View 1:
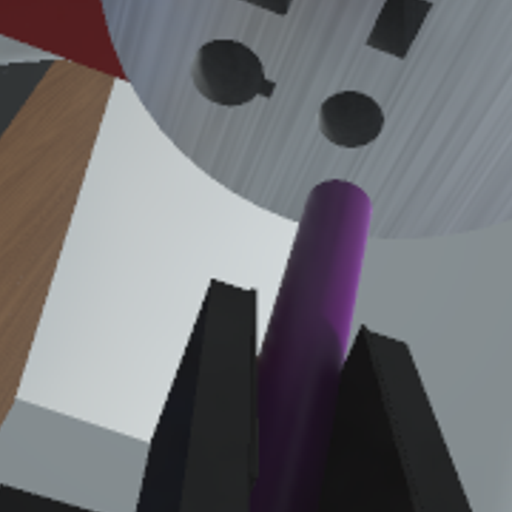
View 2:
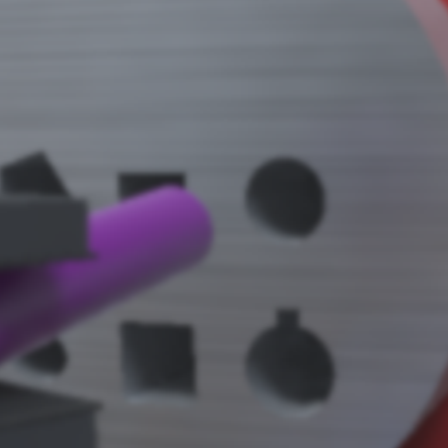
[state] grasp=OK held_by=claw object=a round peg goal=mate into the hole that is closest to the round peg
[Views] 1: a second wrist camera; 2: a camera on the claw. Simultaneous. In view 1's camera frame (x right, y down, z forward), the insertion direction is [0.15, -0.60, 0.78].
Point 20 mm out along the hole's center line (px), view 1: (343, 180)
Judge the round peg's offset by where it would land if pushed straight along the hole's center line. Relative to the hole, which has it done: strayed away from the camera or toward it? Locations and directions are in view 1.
toward
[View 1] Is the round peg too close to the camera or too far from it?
Too close
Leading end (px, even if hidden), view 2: (177, 228)
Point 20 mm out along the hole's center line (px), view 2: (235, 211)
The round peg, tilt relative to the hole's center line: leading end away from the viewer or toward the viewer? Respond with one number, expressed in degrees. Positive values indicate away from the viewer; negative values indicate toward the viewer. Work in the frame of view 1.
3
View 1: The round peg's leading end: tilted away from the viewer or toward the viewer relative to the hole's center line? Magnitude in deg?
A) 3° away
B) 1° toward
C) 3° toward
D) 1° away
A
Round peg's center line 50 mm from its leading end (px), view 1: (275, 465)
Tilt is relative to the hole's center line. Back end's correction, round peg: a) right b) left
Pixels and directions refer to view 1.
a
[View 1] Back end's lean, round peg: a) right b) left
b
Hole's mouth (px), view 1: (350, 120)
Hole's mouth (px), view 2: (285, 200)
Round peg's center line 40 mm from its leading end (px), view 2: (3, 302)
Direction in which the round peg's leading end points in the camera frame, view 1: [0.22, -0.55, 0.80]
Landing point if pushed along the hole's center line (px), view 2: (264, 209)
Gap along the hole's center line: 31.4 mm
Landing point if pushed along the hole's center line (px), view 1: (350, 104)
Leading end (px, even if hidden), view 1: (339, 204)
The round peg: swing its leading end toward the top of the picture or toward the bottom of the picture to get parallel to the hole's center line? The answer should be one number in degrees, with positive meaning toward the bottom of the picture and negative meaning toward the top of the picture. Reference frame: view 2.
5
